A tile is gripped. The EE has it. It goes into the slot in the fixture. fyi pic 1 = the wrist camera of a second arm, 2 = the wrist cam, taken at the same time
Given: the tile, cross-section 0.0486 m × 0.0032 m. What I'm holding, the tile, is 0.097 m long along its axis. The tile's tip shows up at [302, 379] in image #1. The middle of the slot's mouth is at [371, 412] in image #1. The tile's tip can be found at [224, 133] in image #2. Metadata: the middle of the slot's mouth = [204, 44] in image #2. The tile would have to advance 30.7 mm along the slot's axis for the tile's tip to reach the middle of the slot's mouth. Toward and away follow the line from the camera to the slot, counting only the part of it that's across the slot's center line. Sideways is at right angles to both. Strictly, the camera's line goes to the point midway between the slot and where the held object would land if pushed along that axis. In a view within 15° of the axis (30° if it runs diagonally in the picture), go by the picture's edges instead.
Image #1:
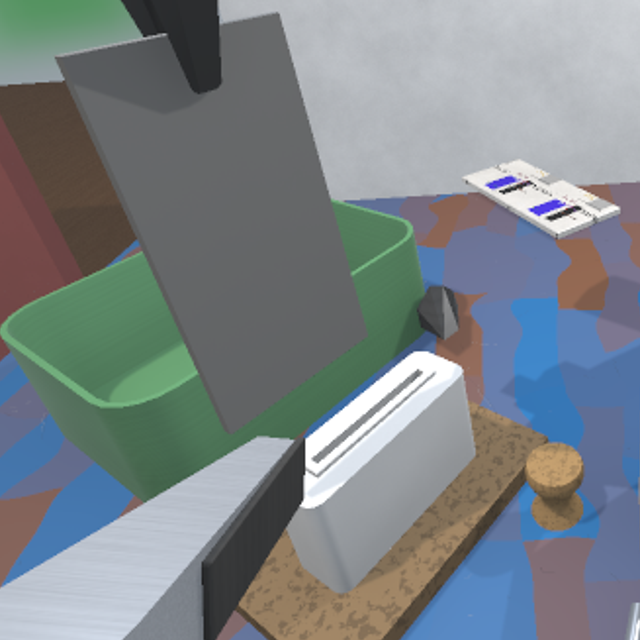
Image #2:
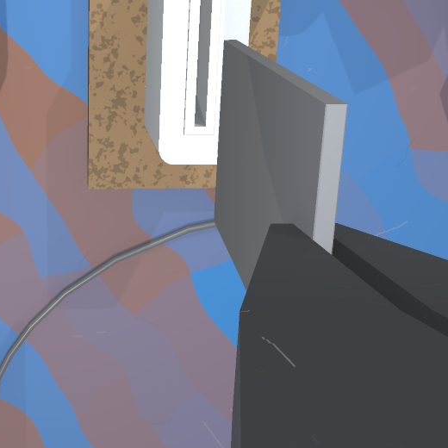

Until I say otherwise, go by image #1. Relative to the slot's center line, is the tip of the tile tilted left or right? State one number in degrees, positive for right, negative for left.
+1

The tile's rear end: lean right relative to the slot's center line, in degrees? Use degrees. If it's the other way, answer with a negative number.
-1

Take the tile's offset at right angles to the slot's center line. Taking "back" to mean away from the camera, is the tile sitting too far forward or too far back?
too far forward

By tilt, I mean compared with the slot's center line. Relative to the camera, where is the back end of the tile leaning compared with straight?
Away from the camera

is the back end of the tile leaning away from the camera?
yes

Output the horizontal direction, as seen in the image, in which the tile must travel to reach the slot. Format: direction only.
right
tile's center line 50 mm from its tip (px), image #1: [248, 225]
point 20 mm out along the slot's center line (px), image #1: [359, 367]
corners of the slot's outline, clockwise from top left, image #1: [310, 459], [417, 369], [424, 372], [317, 463]
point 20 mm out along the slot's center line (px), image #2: [216, 52]
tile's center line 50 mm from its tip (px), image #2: [261, 182]
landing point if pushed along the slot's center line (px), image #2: [204, 111]
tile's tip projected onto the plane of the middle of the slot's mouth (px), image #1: [327, 453]
